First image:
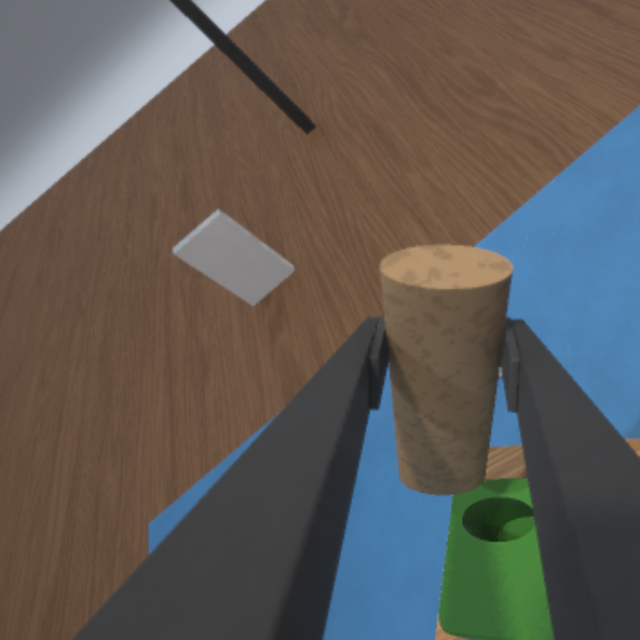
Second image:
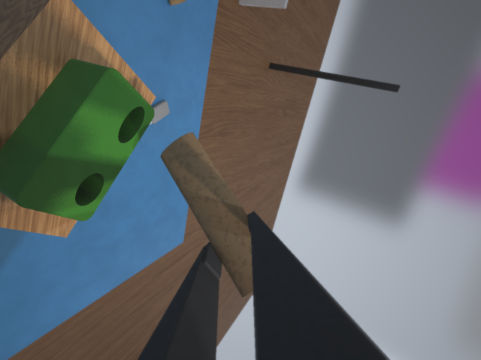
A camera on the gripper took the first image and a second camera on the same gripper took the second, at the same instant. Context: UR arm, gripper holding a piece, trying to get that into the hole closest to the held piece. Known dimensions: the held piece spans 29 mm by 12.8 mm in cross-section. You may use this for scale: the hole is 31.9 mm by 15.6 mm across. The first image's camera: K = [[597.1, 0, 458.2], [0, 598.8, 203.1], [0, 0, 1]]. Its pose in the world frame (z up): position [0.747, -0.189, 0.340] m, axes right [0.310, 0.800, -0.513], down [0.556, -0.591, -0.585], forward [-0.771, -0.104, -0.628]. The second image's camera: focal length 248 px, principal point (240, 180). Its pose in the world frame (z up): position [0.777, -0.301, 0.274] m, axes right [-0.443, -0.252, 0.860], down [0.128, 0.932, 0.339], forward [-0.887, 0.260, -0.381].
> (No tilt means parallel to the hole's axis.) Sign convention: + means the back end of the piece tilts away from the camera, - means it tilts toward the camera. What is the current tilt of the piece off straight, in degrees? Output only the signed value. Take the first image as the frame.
-26

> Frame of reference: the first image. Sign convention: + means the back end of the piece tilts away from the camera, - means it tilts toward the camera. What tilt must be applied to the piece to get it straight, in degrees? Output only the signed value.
+26

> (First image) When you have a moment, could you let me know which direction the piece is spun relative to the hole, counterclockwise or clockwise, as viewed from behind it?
Counterclockwise

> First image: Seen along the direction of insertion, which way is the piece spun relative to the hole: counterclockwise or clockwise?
It's spun counterclockwise.

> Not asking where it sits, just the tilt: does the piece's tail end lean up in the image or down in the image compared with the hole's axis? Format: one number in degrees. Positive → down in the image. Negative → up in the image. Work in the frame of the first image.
-20

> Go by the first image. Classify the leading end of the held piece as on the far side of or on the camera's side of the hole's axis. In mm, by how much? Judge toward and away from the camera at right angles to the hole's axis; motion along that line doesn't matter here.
0 mm
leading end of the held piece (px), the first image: (442, 475)
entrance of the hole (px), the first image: (497, 519)
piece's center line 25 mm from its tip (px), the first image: (443, 440)
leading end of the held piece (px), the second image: (177, 145)
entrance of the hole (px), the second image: (131, 124)
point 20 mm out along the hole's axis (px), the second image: (151, 131)
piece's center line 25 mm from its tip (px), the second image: (194, 173)
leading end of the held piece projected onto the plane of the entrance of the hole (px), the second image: (133, 129)
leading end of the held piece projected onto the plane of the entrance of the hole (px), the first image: (502, 509)
